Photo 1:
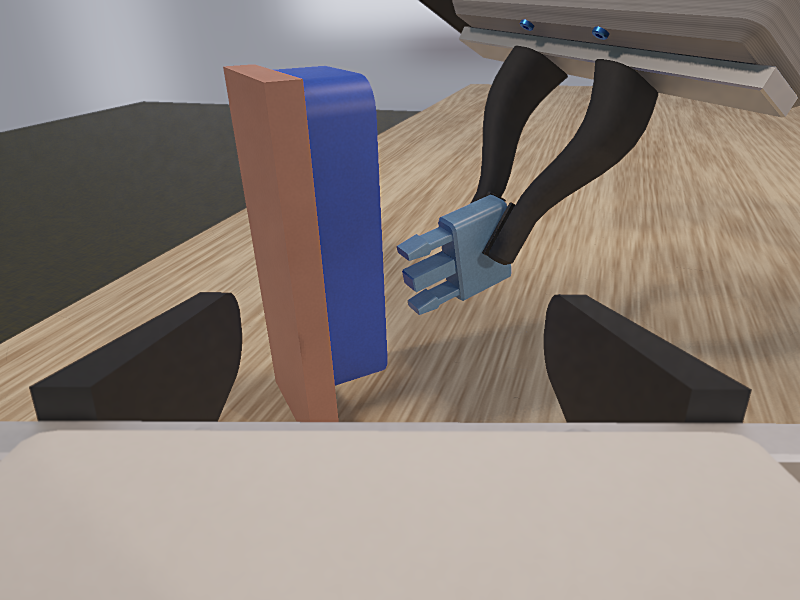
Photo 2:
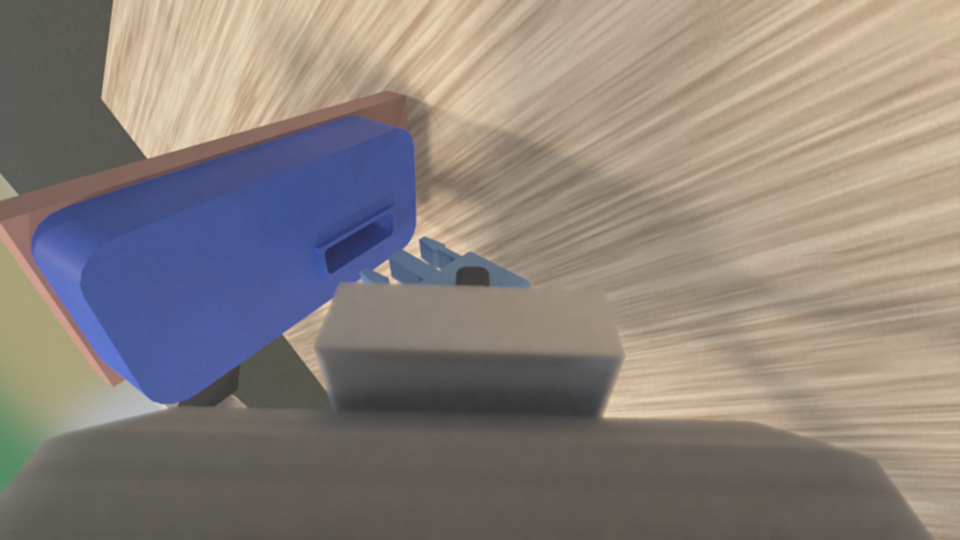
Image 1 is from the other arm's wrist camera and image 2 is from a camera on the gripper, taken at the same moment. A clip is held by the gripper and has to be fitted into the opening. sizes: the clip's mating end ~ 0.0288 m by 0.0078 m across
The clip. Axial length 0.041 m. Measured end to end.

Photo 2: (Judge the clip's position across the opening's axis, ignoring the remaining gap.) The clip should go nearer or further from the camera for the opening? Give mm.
Nearer, 3.5 mm.
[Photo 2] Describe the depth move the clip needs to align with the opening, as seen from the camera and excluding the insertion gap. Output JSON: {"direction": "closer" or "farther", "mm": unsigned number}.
{"direction": "closer", "mm": 3.5}
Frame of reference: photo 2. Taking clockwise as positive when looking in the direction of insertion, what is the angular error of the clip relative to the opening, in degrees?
-3°
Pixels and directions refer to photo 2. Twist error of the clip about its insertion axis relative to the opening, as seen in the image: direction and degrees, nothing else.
counterclockwise 3°
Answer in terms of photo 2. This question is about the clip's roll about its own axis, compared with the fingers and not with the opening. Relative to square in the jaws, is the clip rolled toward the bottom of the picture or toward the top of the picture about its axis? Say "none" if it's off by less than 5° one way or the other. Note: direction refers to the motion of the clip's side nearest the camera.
none
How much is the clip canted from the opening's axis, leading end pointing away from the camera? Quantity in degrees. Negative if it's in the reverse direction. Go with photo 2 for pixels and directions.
10
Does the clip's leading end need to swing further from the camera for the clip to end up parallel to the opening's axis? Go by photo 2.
No
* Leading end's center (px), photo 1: [408, 281]
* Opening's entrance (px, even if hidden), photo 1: [370, 282]
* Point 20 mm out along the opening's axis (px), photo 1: [421, 269]
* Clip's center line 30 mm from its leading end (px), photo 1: [477, 248]
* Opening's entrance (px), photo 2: [362, 241]
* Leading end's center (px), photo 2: [395, 262]
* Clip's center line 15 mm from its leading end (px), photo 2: [428, 282]
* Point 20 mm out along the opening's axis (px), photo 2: [411, 262]
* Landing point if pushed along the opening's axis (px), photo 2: [365, 249]
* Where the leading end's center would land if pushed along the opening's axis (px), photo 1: [375, 290]
